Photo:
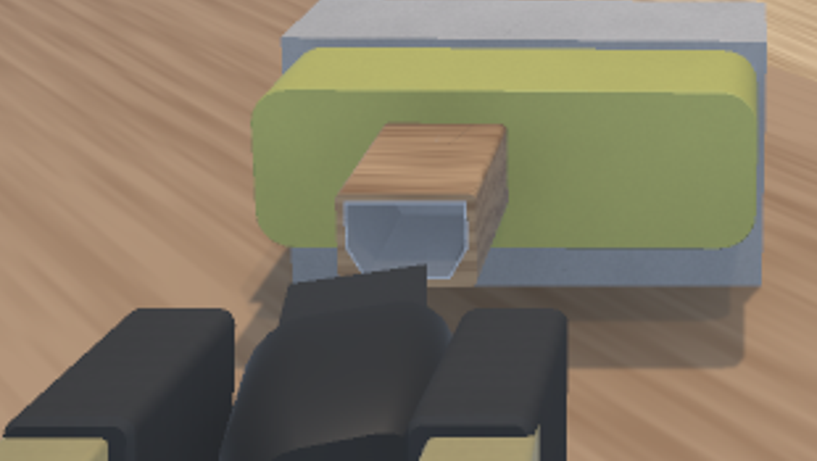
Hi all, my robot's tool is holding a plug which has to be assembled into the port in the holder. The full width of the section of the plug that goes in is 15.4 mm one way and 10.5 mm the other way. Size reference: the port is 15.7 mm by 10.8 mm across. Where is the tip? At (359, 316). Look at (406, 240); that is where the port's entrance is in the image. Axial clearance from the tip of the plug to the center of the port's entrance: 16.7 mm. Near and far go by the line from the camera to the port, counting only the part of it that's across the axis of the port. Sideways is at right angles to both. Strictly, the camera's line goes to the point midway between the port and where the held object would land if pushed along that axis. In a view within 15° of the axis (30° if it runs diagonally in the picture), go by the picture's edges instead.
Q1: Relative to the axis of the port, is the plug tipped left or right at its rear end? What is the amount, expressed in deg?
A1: 10° right
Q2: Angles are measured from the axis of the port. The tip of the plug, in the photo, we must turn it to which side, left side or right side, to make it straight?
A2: right
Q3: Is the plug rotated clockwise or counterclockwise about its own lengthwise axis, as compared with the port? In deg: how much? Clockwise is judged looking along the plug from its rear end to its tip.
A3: 0°
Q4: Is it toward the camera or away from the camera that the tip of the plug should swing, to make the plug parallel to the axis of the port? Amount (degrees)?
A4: 17° toward
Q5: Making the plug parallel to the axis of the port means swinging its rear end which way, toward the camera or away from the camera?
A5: Away
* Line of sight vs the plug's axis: 25°
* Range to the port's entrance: 16.8 cm
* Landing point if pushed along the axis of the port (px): (403, 234)
